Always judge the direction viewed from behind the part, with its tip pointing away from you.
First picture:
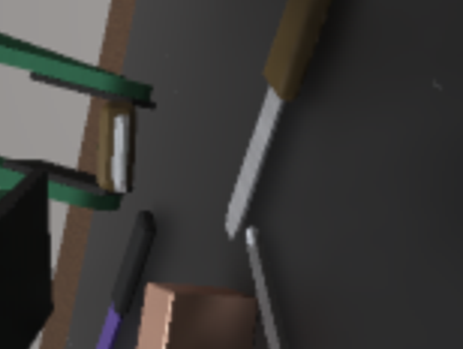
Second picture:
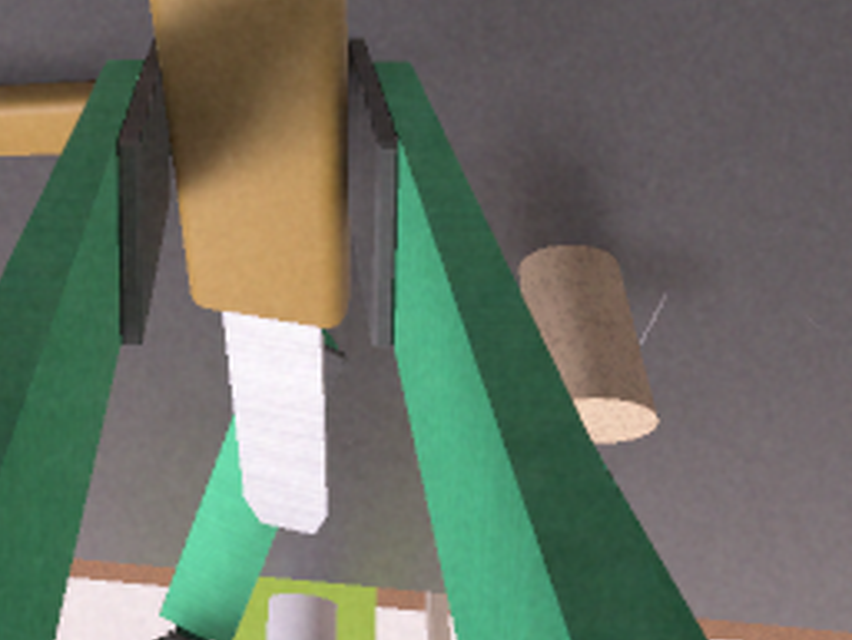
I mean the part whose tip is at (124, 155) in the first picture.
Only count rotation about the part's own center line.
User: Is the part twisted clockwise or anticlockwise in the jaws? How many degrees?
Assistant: 13° clockwise

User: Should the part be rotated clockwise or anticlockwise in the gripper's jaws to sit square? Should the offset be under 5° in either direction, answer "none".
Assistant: anticlockwise
